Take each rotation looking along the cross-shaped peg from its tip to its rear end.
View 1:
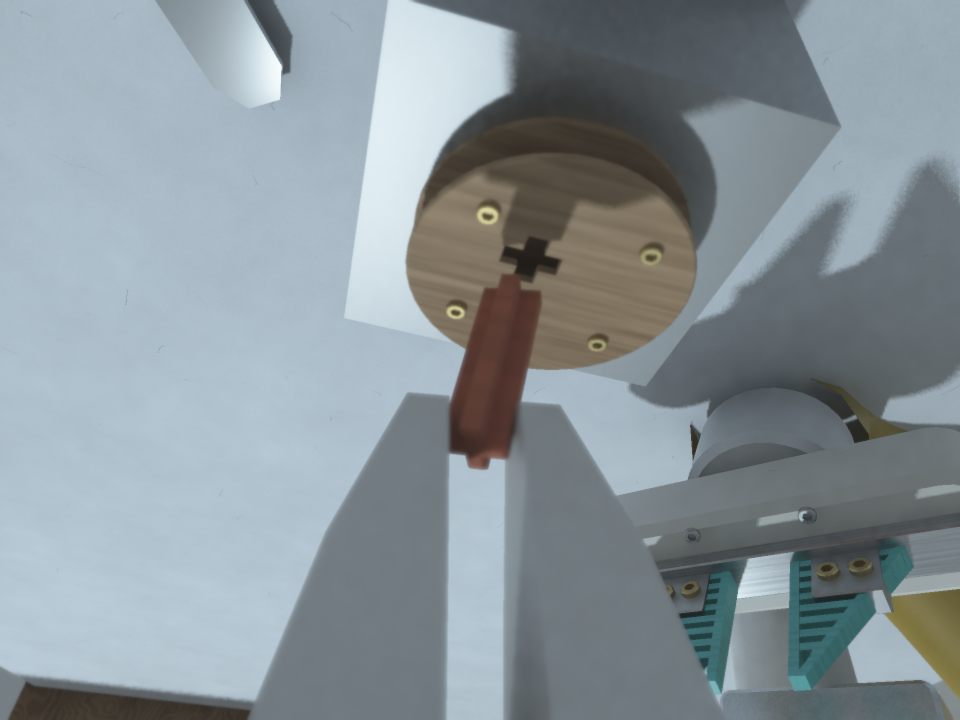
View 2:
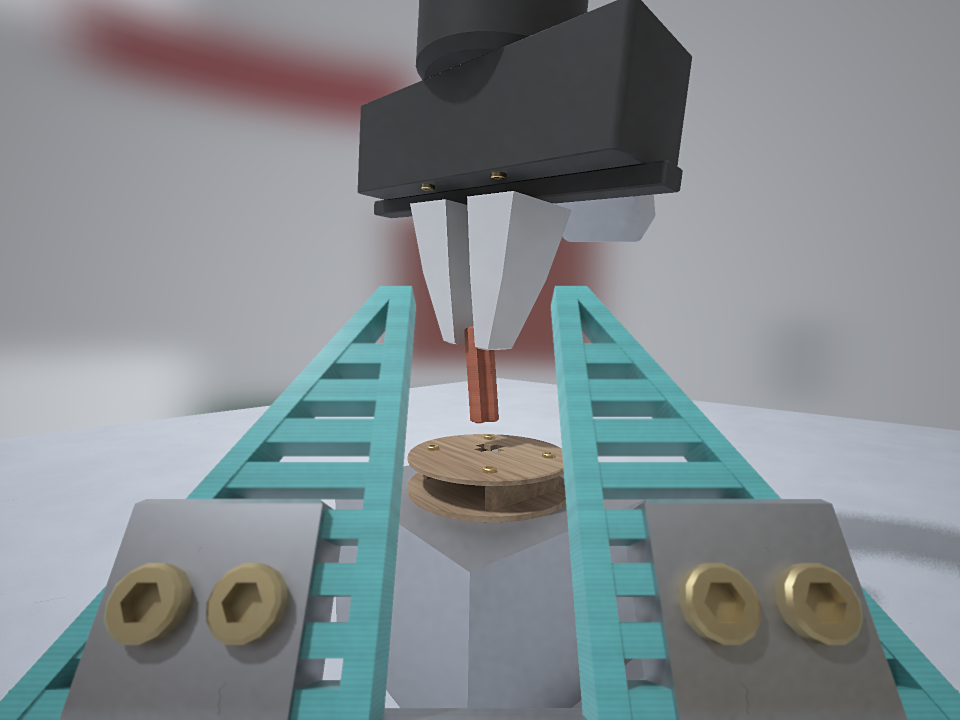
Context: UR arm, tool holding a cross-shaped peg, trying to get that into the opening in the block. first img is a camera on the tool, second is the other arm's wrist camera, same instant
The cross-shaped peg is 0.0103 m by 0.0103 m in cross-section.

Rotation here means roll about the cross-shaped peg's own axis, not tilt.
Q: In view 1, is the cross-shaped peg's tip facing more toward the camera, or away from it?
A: Away
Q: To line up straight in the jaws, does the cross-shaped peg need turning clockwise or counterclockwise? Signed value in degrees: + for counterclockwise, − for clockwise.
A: 15.5
